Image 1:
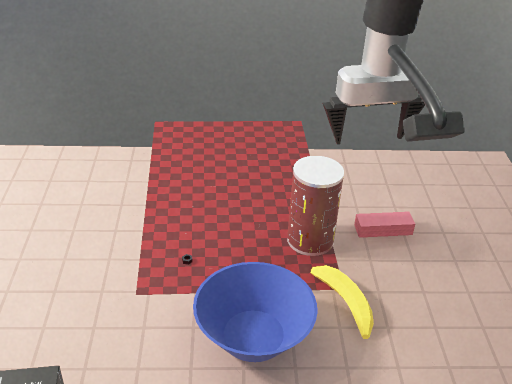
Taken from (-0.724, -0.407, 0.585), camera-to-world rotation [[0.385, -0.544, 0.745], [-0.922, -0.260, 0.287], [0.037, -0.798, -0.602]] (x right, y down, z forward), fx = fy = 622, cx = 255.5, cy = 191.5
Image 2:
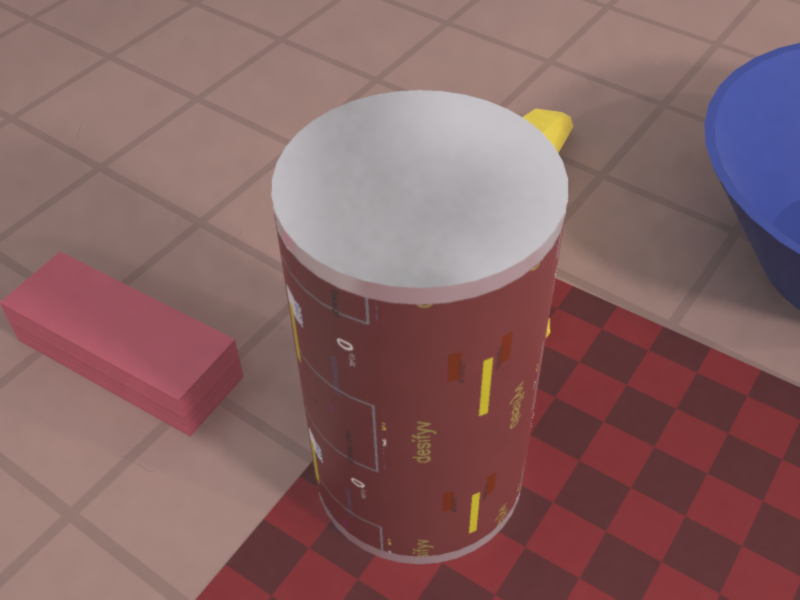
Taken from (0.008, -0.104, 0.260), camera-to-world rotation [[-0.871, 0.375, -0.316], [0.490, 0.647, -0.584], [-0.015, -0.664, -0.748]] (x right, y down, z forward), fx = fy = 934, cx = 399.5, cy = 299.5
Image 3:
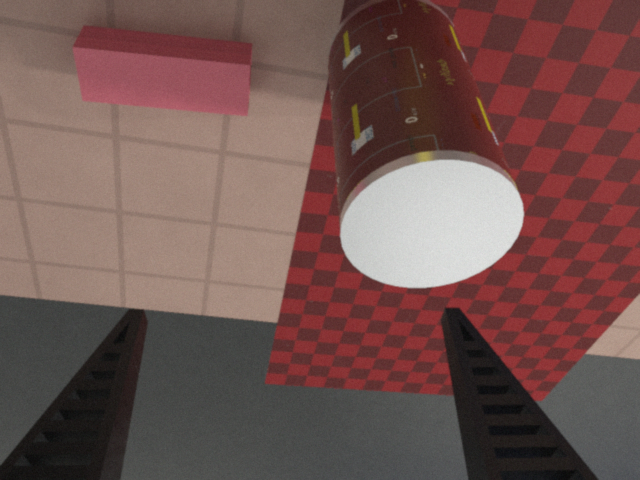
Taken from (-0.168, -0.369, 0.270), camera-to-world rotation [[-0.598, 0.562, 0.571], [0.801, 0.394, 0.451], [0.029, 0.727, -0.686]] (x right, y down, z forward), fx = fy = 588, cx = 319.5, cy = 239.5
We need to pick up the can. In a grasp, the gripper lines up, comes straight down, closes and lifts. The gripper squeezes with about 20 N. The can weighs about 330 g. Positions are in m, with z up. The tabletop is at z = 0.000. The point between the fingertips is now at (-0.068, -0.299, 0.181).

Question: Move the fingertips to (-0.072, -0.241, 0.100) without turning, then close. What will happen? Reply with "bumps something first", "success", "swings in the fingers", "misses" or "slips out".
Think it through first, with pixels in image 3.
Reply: Open fingertips: (325, 189) and (518, 190)
Their height above the table: 0.100 m
Way in: clear.
The fingers overlap it by 0.022 m from their tips.
Width at the pads: 0.065 m
Once gripped, the pads press on it head-on.
Weight: about 330 g
Center of mass: (408, 130), 0.001 m horizontally from the middle of where it's gripped
The pads can hold that.
Answer: success

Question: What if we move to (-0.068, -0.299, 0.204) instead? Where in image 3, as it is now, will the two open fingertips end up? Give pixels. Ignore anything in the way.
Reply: (128, 397) and (459, 394)

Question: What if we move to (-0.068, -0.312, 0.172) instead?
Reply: (104, 269) and (401, 268)

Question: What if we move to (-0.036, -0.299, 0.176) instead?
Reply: (102, 354) and (364, 352)
